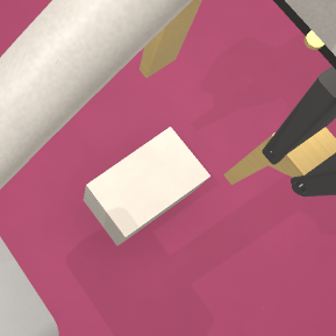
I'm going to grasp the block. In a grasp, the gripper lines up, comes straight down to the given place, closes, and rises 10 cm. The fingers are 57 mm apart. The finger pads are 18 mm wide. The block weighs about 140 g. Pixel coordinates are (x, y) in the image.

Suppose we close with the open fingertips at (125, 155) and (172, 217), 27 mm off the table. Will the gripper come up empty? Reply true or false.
false
